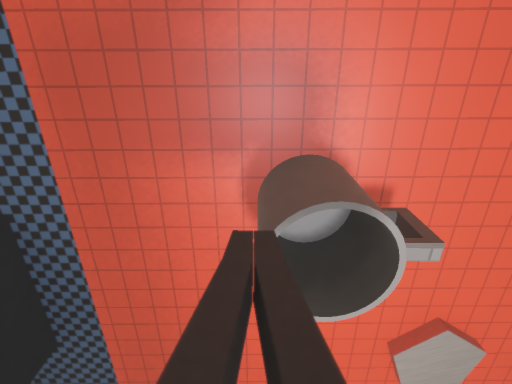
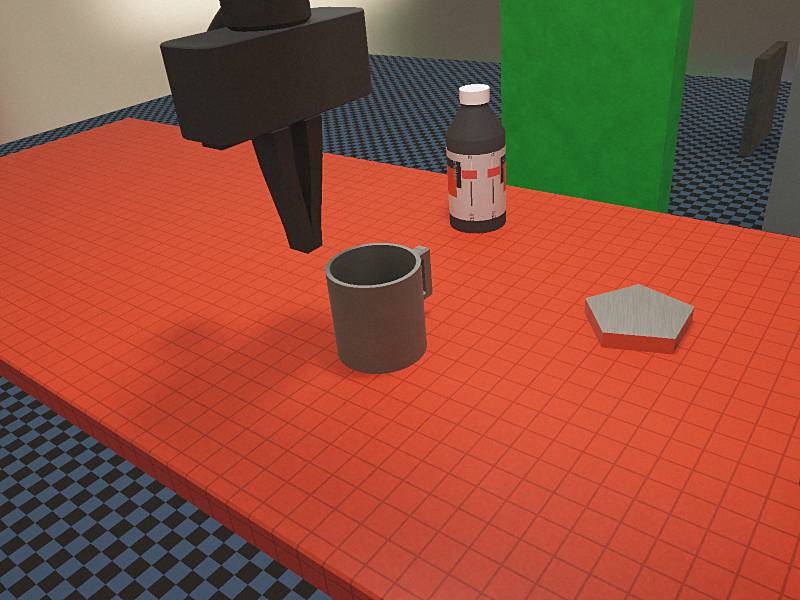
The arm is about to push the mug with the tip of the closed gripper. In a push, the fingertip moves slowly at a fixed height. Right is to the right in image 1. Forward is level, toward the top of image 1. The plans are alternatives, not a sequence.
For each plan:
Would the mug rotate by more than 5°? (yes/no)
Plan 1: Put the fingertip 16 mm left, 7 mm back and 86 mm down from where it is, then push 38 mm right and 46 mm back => yes
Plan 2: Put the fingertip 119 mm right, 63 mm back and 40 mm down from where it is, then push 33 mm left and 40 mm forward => yes
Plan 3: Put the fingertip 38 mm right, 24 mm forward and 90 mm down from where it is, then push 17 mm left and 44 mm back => yes
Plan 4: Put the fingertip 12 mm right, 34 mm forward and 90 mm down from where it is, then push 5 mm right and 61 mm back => yes
